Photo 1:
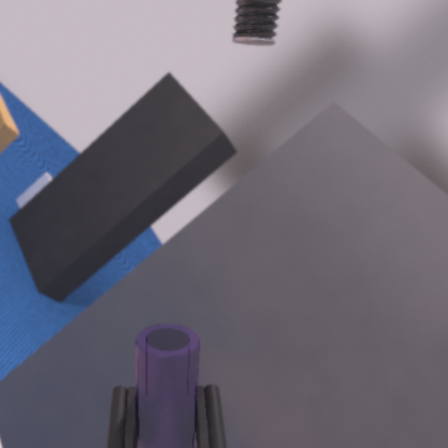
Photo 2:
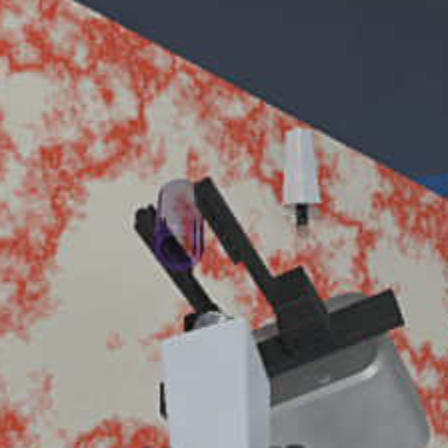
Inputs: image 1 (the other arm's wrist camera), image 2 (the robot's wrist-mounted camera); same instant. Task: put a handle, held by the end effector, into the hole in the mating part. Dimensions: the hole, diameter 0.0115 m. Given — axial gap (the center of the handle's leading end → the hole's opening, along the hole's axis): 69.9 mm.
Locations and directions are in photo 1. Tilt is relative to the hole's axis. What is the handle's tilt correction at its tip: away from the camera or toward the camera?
The tip needs 5.0° away from the camera.

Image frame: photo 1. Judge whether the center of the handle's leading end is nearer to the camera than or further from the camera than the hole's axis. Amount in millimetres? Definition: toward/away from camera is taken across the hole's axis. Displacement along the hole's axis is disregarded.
Further, 11.6 mm

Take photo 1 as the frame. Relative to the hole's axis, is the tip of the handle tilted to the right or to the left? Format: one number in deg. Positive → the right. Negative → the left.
-2.9
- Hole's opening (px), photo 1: (167, 339)
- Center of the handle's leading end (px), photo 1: (253, 43)
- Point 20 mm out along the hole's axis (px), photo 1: (169, 268)
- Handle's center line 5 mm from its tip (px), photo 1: (256, 17)
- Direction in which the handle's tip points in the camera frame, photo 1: [-0.07, 0.93, 0.36]
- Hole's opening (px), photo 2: (178, 249)
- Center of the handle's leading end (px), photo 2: (214, 328)
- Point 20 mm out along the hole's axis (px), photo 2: (176, 281)
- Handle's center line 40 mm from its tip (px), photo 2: (218, 426)
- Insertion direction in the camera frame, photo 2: [-0.03, -0.52, 0.85]
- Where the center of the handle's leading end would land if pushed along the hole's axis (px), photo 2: (212, 201)
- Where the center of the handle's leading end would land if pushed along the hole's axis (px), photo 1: (231, 321)

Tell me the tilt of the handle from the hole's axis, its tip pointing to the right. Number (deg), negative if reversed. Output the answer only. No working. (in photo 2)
-0.6
